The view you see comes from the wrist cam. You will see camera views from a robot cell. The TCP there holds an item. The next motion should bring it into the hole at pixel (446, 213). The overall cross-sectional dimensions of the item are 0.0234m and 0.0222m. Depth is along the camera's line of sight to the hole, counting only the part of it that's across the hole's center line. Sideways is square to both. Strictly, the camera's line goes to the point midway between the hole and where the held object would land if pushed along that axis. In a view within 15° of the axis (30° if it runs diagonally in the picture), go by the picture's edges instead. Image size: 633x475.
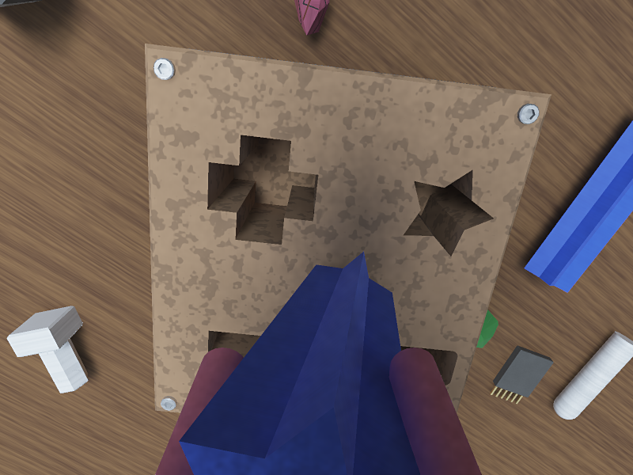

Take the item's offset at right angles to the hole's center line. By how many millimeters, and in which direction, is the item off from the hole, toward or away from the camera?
7 mm away from the camera
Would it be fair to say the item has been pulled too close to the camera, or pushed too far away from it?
pushed
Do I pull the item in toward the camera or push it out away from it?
Pull it in toward the camera, 7 mm.
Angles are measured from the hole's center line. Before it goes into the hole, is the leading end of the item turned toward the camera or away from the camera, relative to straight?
away
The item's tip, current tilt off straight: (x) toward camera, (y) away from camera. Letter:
y
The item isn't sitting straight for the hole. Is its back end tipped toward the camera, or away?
Toward
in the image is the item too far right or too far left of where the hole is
too far left
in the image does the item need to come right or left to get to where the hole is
right
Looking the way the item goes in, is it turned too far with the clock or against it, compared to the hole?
Against it
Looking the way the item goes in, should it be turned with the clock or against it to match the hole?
With it
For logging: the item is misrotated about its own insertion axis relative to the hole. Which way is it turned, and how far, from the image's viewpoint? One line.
counterclockwise 7 degrees
